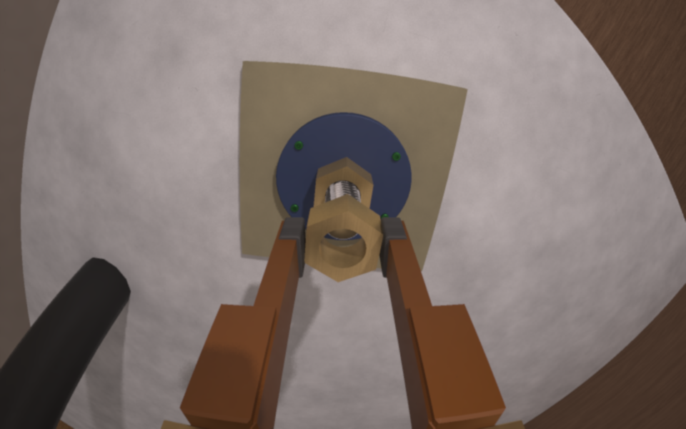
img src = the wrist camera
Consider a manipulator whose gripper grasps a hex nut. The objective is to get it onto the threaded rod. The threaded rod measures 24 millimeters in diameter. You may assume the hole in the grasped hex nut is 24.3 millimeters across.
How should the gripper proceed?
It's lined up and straight, so guide it straight on.

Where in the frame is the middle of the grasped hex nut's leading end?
(342, 229)

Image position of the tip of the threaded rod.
(343, 223)

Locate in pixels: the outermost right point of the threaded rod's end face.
(361, 223)

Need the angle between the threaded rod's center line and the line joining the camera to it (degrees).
29 degrees

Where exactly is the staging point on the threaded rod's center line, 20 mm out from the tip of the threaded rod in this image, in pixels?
(343, 241)

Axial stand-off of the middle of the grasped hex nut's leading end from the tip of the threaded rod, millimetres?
6.6 mm

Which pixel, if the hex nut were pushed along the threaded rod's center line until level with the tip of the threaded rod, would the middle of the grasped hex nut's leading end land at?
(342, 223)

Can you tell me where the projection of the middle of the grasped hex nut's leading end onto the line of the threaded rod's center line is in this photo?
(343, 229)
